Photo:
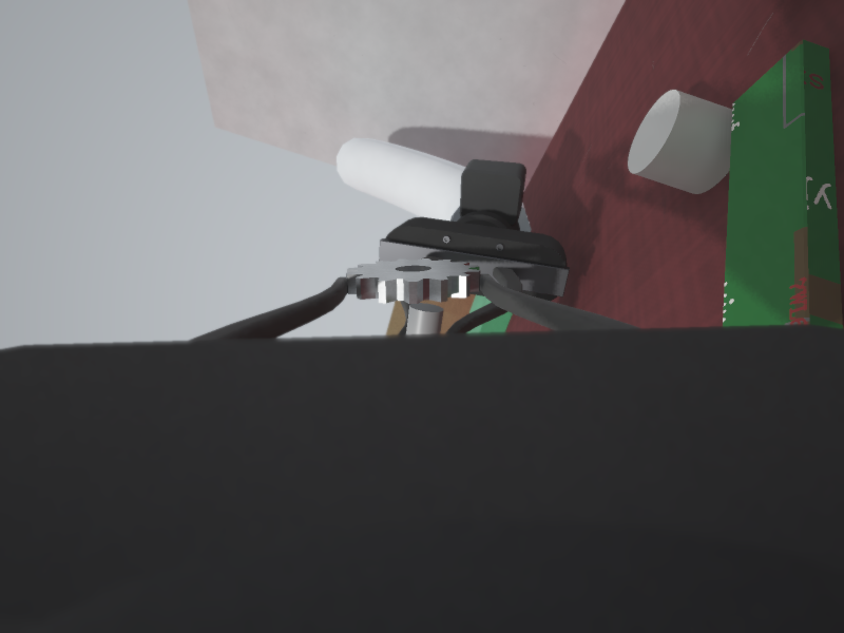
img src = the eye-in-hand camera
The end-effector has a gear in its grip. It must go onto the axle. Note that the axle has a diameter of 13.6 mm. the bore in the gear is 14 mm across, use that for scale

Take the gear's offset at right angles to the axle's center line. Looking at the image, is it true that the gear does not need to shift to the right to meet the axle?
No
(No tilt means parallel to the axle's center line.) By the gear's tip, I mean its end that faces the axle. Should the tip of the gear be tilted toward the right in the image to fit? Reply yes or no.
no
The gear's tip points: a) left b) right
b
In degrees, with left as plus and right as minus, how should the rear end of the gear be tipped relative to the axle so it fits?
-8°
